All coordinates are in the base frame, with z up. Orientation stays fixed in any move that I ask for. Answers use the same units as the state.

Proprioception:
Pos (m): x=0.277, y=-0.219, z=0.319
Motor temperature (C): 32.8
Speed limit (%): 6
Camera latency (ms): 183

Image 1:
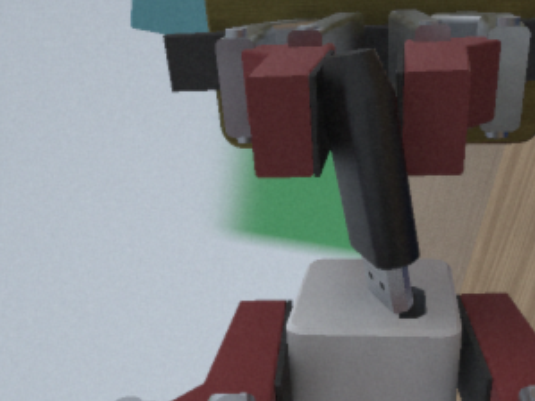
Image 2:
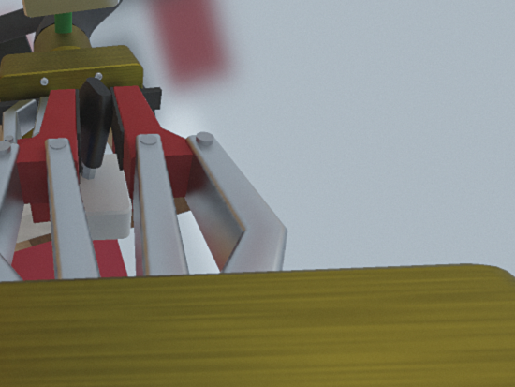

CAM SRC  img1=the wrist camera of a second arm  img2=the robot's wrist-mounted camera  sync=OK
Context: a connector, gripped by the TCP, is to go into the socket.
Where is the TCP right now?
x=0.277, y=-0.219, z=0.319
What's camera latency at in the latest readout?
183 ms
